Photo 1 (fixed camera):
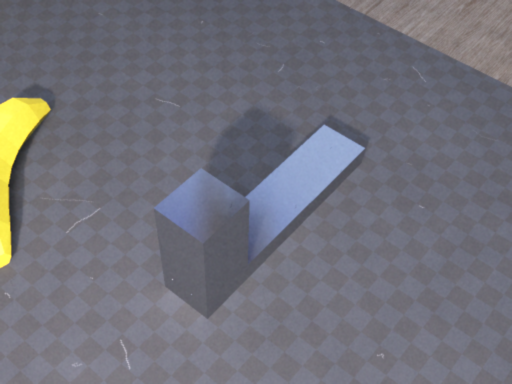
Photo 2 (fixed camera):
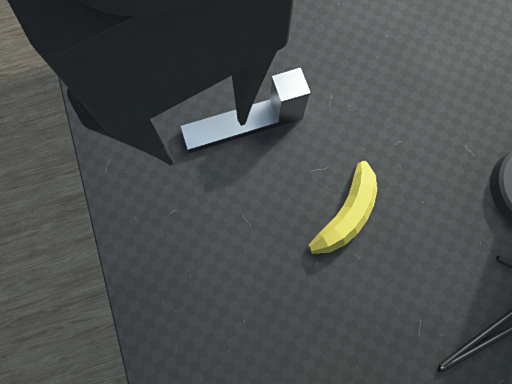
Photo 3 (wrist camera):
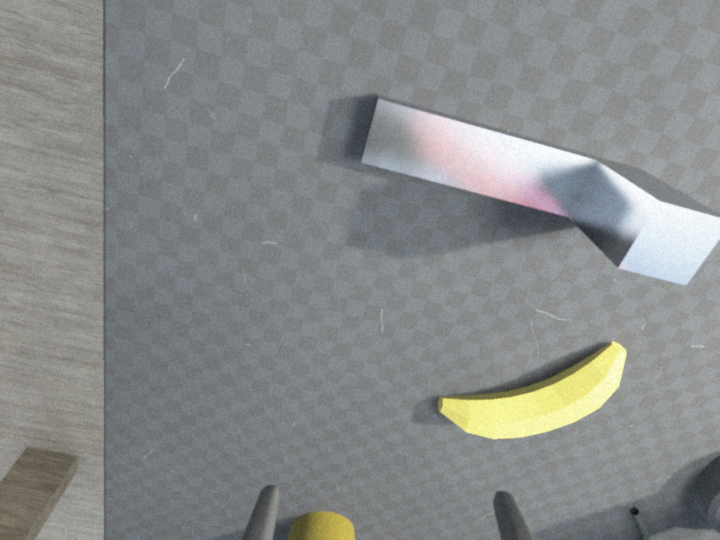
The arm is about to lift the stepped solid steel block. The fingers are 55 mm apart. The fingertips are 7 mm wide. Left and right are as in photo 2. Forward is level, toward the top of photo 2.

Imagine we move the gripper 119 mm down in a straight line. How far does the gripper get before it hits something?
All the way
